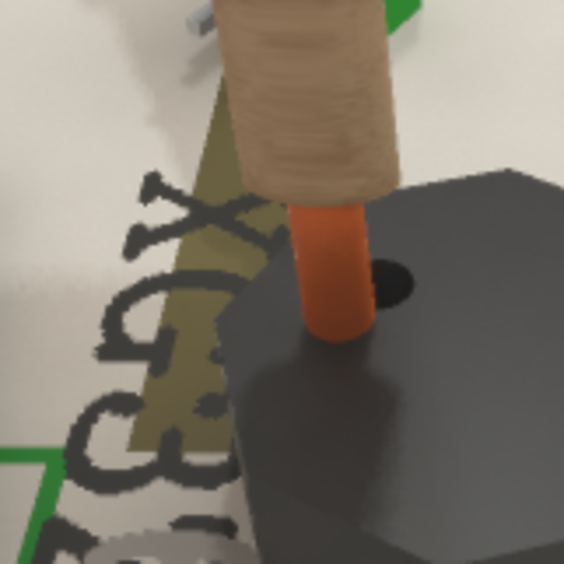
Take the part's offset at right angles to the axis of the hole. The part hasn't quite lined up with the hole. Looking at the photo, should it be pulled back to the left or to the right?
It should be pulled back to the right.
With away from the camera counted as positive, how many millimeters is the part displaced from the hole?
-5 mm
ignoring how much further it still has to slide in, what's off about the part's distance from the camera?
it's too close
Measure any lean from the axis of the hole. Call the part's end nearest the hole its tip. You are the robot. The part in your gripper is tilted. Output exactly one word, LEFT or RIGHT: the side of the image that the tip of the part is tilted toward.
RIGHT
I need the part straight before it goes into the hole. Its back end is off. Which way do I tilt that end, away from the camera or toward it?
Toward the camera.
